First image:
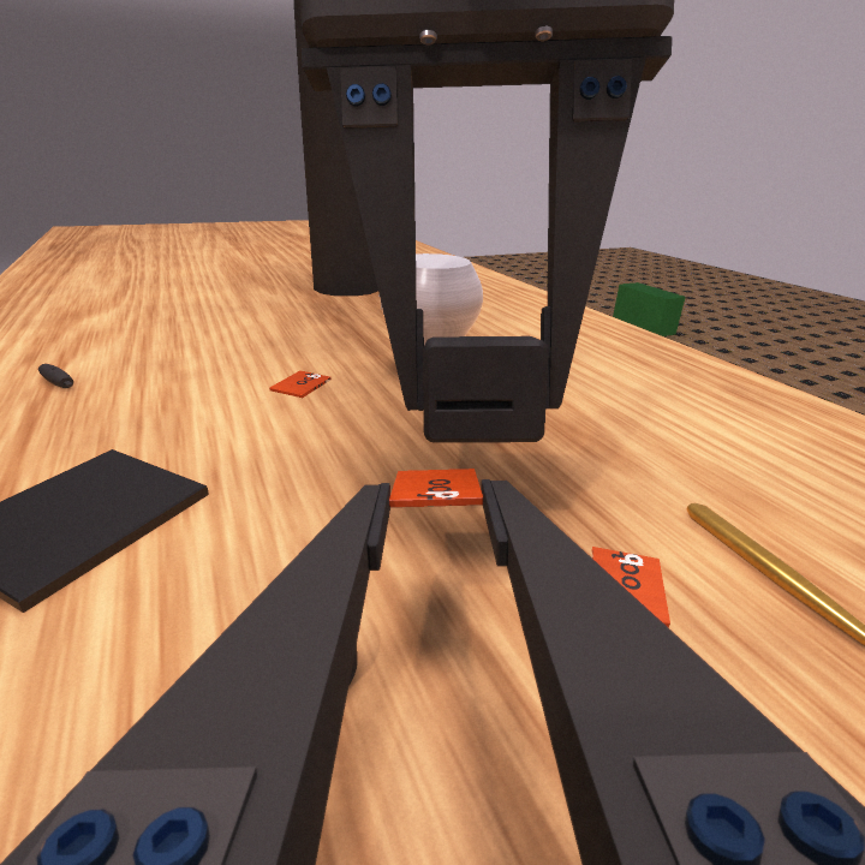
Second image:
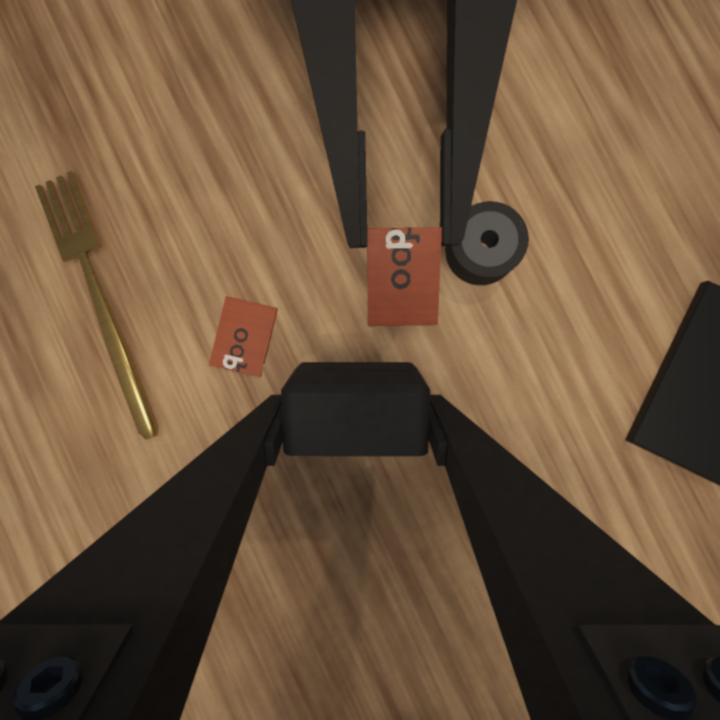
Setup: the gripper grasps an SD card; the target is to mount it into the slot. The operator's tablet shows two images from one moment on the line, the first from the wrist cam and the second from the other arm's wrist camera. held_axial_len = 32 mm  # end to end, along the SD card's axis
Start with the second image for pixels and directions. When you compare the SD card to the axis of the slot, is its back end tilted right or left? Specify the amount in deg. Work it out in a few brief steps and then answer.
Leading end at (402, 325)
30 mm back along its center line: (404, 234)
If it were straight, that would be at (404, 234)
The difference has a component of 0.8 px left
At about 3.07 px/mm, that's 0.8 / 3.07 = 0.3 mm
Its back end leans asin(0.3 / 30) = 1° that way, so its leading end points right
Final answer: left, 1°
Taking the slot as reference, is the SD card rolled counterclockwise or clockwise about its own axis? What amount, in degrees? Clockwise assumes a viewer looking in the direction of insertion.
counterclockwise, 1°
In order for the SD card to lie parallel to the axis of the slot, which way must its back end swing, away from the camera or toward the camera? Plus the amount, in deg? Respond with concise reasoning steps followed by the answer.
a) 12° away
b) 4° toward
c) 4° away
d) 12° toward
If it were straight, the SD card would be seen about 83° from end-on
It's seen about 79° from end-on
Its back end leans 83 - 79 = 4° toward the camera, so its leading end points away from the camera
Final answer: c
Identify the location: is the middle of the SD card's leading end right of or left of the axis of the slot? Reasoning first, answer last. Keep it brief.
Leading end at (402, 325), slot at (367, 369)
Gap along the axis ≈ 11.2 mm
Pushed straight in, it lands at (401, 357)
Its miss has a component of 34.2 px right
Scale that way ≈ 3.06 px/mm
Offset = 34.2 / 3.06 = 11.2 mm
Final answer: right
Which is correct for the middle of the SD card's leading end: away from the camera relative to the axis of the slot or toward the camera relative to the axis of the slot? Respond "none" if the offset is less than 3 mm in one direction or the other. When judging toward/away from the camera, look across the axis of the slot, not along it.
away
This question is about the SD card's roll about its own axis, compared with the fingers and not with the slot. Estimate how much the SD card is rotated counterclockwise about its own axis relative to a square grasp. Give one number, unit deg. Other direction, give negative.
0
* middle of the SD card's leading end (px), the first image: (436, 472)
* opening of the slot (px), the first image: (474, 405)
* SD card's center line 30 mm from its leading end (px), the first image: (436, 500)
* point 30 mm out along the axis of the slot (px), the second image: (367, 268)
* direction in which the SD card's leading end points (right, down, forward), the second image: [0.01, 0.96, 0.29]
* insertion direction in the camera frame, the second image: [0.00, 0.98, 0.21]
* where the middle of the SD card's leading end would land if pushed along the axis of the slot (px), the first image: (436, 462)
